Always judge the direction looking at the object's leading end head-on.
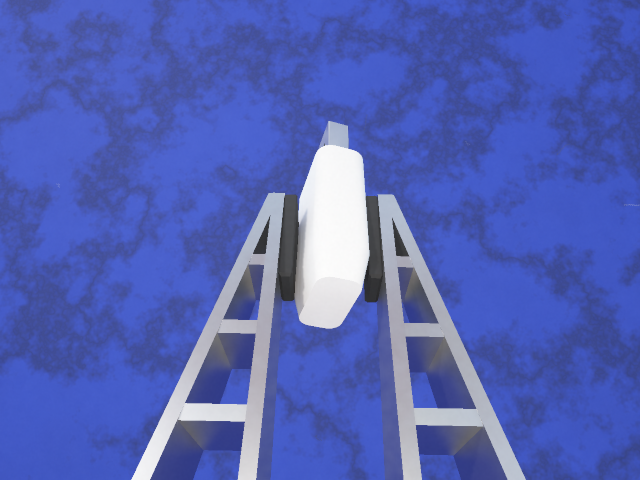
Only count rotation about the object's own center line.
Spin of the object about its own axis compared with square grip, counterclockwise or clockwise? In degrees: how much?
Counterclockwise, 16°
